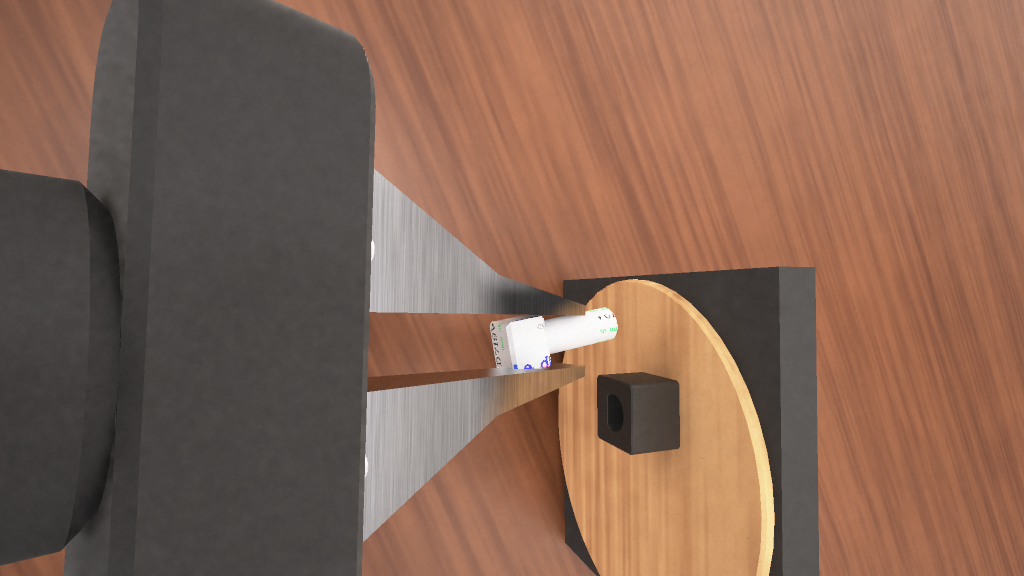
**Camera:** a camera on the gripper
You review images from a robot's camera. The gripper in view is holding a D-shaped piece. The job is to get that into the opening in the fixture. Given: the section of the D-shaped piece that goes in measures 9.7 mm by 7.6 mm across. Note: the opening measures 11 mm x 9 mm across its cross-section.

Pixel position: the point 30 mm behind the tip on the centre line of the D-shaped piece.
(518, 343)

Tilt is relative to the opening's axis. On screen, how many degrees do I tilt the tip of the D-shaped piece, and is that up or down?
9.8°, down

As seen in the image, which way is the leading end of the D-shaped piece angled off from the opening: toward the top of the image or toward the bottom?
top

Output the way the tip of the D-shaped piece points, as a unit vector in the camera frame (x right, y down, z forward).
[0.90, -0.16, 0.40]

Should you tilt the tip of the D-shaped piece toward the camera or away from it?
toward

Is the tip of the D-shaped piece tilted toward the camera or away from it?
away

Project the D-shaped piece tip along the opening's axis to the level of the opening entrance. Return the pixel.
(615, 322)

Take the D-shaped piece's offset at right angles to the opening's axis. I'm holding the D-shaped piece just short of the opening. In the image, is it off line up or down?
up

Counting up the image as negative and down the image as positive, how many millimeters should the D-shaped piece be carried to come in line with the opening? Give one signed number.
+26.6 mm

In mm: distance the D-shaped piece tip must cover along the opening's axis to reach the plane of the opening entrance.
2.2 mm

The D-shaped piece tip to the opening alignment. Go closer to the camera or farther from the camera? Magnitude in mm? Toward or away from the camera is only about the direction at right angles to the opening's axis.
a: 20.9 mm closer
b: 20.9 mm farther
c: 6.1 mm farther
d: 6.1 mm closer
c

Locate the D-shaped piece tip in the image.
(608, 323)

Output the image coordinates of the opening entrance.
(613, 412)

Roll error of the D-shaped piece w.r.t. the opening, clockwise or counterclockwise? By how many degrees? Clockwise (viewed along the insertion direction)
Counterclockwise, 1.8 deg
